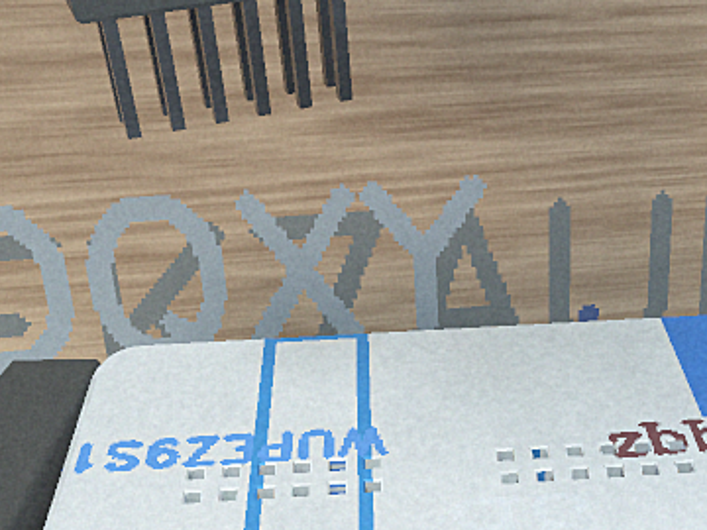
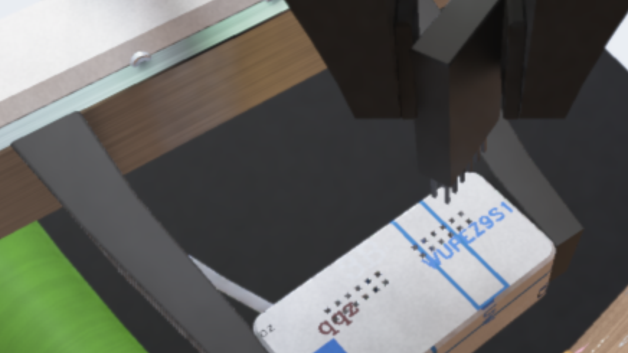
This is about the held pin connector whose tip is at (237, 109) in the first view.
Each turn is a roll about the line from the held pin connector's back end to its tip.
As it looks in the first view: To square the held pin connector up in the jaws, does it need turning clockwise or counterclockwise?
counterclockwise
